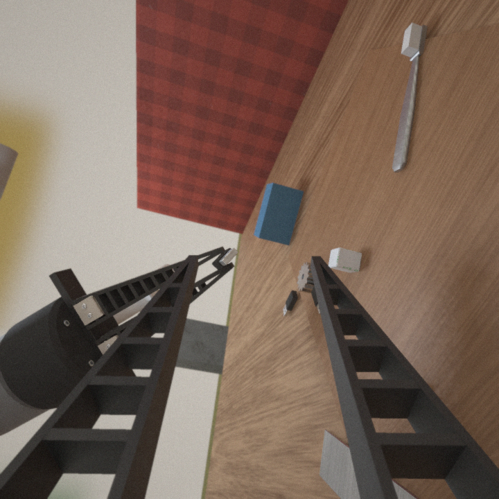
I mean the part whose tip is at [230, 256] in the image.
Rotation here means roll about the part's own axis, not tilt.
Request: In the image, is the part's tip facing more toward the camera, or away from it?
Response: Toward
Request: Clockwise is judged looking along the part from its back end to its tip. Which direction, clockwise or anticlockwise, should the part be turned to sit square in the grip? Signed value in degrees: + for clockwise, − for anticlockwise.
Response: -16
